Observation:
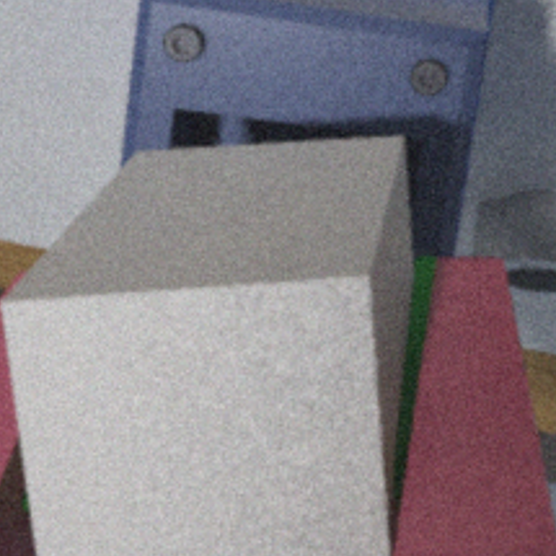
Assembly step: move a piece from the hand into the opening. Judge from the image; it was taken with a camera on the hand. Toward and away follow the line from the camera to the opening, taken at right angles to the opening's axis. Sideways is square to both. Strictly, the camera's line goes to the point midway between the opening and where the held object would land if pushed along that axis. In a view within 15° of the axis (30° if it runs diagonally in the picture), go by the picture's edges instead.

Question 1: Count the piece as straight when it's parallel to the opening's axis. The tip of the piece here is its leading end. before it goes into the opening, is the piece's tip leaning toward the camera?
yes

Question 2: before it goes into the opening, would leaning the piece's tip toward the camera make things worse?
yes

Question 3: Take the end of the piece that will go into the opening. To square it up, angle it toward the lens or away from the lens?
Away from the lens

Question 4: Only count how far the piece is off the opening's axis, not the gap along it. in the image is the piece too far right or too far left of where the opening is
too far right

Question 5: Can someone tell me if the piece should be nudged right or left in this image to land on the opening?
It should be nudged left.

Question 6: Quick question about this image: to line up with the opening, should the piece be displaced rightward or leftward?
It should be displaced leftward.

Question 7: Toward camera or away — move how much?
1.6 mm away from the camera.

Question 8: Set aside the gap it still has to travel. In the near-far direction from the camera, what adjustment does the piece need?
Move it farther from the camera.

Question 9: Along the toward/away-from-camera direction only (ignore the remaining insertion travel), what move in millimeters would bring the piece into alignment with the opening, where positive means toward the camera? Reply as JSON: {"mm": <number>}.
{"mm": -1.6}

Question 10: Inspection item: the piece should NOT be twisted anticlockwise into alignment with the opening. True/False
True
